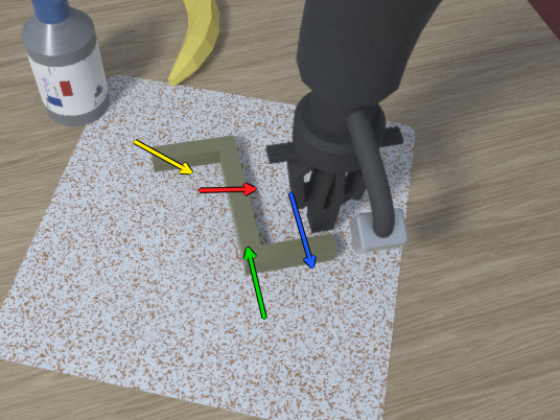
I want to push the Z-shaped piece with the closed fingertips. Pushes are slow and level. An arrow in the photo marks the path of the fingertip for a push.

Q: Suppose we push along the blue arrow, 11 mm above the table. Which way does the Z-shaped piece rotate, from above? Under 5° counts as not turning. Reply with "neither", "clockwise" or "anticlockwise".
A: clockwise
